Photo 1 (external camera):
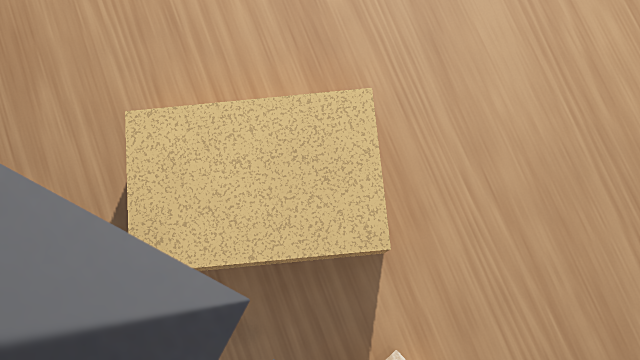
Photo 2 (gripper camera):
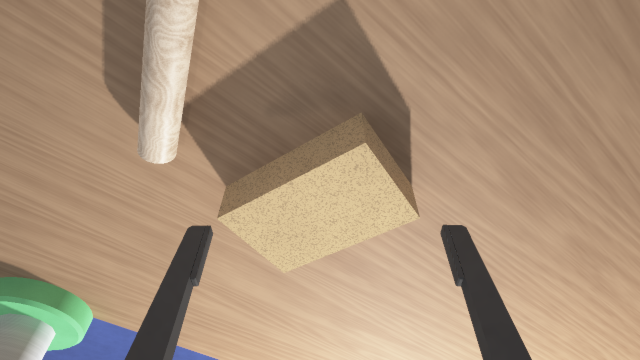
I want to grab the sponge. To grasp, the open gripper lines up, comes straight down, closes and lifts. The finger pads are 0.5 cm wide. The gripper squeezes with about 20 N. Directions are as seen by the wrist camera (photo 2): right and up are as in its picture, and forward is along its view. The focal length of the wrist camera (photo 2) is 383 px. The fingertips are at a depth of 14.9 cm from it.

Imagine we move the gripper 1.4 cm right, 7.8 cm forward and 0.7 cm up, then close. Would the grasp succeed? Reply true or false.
false

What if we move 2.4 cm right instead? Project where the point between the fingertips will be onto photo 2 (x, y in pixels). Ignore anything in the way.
(387, 228)

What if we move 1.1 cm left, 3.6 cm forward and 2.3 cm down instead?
(301, 267)
